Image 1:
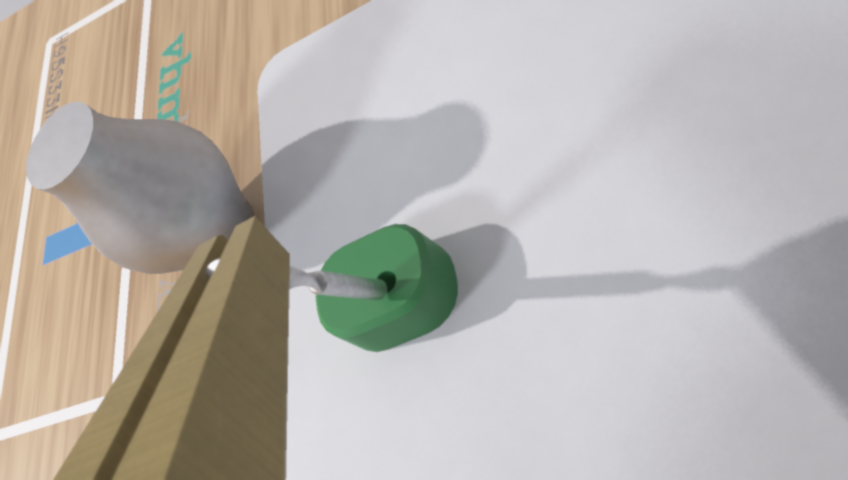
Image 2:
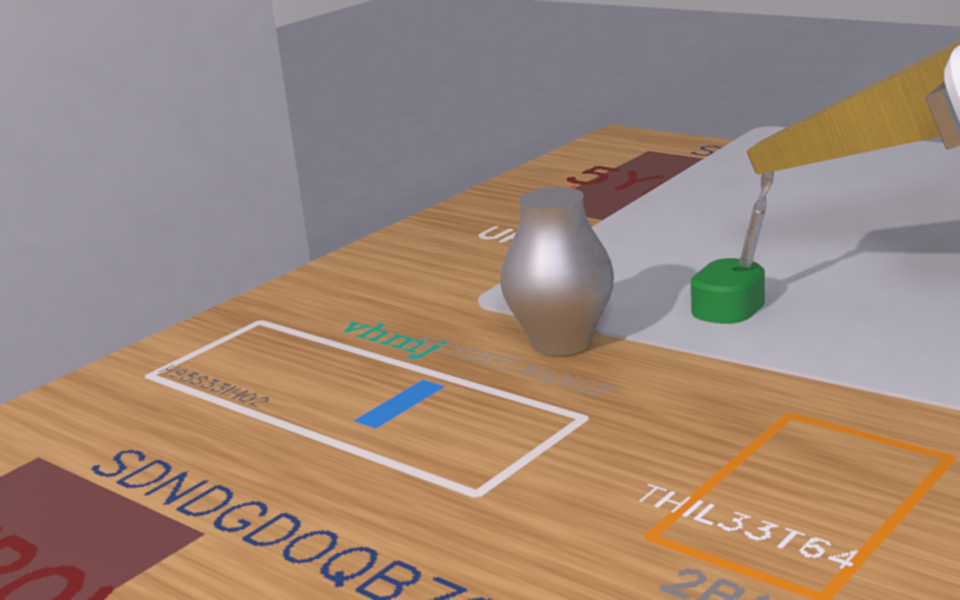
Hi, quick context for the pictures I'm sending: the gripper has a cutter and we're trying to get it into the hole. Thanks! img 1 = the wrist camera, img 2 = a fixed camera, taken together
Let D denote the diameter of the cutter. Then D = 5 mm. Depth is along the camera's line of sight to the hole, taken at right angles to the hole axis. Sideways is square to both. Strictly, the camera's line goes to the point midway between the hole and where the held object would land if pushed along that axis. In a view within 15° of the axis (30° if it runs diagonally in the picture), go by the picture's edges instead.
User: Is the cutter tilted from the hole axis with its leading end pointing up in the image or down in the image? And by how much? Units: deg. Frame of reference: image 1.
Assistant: Up, 11°

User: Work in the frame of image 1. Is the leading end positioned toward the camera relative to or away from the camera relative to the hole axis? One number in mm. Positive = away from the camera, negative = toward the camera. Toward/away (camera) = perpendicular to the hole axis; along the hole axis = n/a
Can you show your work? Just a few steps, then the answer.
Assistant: Image 1: leading end at (378, 290), hole at (385, 281)
Image 2: leading end at (744, 265), hole at (739, 268)
Let g be the gap along the axis, d the offset away from image 1's camera, and s the offset downward in image 1
s ≈ 2.5 mm
In image 1 it looks 0.4 mm out along the axis: 0.62 g + 0.78 d - 0.01 s = 0.4
In image 2 it looks 1.3 mm out along the axis: 0.93 g - 0.12 d - 0.36 s = 1.3
Solving: g = 2.2 mm, d = -1.2 mm
Final answer: -1.2

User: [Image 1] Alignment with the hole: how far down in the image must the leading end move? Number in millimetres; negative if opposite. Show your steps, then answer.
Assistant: Leading end at (378, 290), hole at (385, 281)
Gap along the axis ≈ 2.2 mm
Pushed straight in, it lands at (384, 293)
Its miss has a component of 10.5 px down in the image
Scale that way ≈ 4.23 px/mm
Offset = 10.5 / 4.23 = 2.5 mm
Final answer: -2.5

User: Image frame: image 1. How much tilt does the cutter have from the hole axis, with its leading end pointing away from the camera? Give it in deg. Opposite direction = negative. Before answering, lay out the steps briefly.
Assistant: Leading end at (378, 290)
50 mm back along its center line: (239, 272)
If it were straight, that would be at (233, 208)
The difference has a component of 31.2 px toward the camera
At about 3.64 px/mm, that's 31.2 / 3.64 = 8.6 mm
Its tail end leans asin(8.6 / 50) = 10° that way, so its leading end points away from the camera
Final answer: 10
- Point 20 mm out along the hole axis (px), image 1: (336, 253)
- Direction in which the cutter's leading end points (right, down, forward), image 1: [0.46, 0.12, 0.88]
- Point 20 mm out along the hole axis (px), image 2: (739, 222)
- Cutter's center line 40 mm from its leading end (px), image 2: (767, 176)
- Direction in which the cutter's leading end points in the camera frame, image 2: [-0.11, 0.84, 0.53]
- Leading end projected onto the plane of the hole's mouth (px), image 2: (744, 270)

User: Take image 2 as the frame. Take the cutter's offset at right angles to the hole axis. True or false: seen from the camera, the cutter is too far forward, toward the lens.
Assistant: True

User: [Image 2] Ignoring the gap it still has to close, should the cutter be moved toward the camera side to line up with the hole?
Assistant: No
